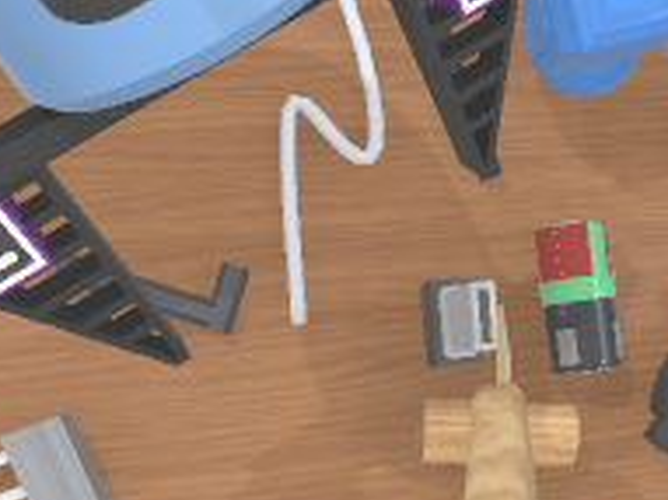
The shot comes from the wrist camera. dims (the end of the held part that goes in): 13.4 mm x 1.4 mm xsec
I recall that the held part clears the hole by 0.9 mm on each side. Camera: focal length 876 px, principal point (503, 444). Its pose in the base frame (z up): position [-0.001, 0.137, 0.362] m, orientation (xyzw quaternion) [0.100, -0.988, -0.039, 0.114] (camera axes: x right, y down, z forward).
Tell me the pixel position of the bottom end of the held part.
(504, 326)

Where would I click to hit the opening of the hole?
(484, 316)

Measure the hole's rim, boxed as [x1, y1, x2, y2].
[477, 288, 492, 343]

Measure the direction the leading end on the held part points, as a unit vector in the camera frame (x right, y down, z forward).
[0.00, -0.42, 0.91]

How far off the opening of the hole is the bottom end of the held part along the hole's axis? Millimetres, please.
Unclear when looking along the axis: roughly 0 to 22 mm. A look from the side would settle it.

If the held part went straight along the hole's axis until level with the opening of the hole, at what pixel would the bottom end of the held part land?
(492, 327)

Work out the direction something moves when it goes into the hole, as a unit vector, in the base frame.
[0.00, 0.00, -1.00]

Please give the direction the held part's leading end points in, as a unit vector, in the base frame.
[-0.13, -0.36, -0.92]

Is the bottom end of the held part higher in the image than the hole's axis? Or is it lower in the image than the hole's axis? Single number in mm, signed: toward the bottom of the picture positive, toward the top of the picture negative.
3

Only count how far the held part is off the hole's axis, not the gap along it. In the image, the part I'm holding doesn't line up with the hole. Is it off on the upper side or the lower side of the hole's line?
lower

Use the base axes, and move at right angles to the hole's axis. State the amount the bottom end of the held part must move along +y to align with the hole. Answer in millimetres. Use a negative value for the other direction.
-3

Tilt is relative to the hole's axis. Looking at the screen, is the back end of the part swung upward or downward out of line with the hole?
downward

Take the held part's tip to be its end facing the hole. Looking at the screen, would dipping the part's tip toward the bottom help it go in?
Yes

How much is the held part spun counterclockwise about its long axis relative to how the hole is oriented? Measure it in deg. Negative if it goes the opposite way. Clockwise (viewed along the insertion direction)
6
